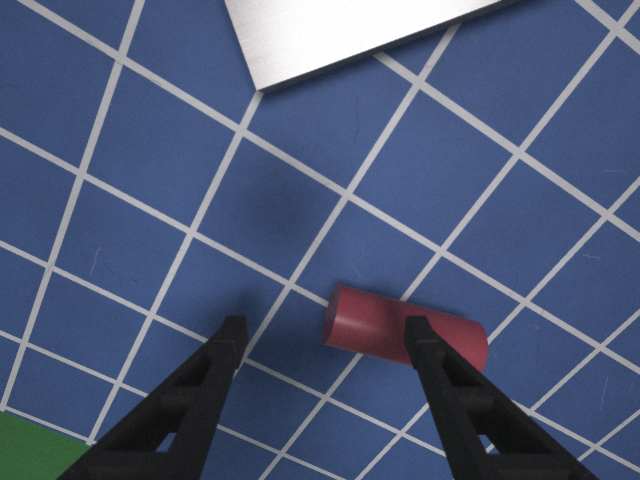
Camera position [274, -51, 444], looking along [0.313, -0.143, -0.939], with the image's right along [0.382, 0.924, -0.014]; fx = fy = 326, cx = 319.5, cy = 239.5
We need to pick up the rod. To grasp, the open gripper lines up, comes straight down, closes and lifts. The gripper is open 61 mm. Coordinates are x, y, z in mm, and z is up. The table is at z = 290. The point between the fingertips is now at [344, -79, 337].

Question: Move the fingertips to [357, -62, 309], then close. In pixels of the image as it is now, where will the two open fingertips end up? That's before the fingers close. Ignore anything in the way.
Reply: [304, 302] and [433, 302]

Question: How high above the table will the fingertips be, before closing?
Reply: 19 mm

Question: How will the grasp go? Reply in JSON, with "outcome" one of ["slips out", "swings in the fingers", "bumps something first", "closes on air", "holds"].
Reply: {"outcome": "slips out"}
